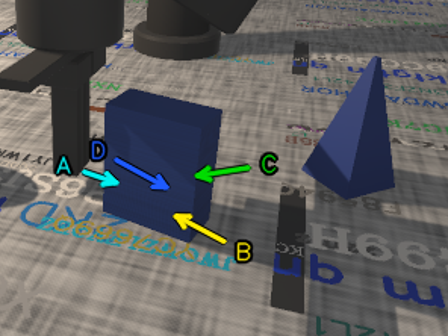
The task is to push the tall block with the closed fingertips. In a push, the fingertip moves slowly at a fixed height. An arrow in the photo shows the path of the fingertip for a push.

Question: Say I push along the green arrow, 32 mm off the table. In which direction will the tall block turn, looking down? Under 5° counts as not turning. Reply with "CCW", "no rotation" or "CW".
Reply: CW
